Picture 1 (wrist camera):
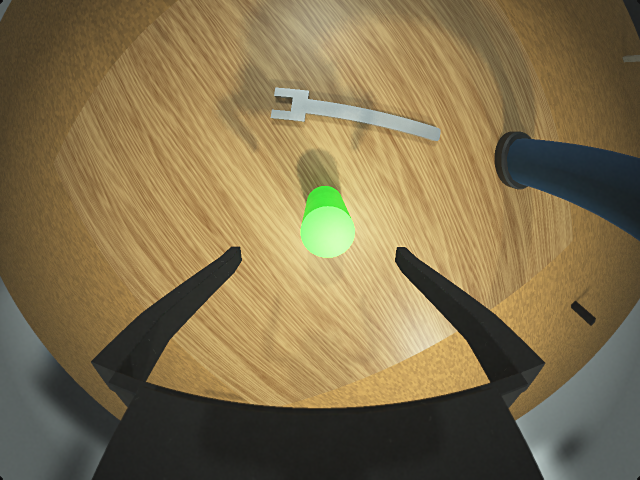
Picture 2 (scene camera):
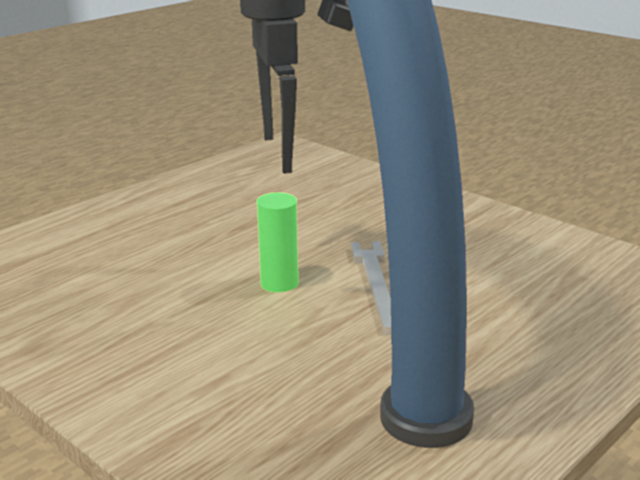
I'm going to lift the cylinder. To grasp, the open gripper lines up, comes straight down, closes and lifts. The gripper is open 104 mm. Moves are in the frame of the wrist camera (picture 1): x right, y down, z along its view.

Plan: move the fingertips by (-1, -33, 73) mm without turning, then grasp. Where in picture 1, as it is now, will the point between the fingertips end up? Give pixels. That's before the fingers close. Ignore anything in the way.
(318, 215)

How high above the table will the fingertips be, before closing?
87 mm

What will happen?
It's held firmly, and lifts cleanly.

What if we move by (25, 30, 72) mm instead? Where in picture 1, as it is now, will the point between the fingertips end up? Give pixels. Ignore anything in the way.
(344, 281)

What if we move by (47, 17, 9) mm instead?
(384, 277)

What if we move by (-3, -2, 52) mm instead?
(315, 249)

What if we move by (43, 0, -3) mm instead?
(384, 254)

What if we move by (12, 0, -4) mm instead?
(337, 255)

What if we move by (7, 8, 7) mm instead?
(329, 265)

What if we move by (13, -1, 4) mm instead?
(337, 252)

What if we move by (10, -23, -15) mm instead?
(334, 217)
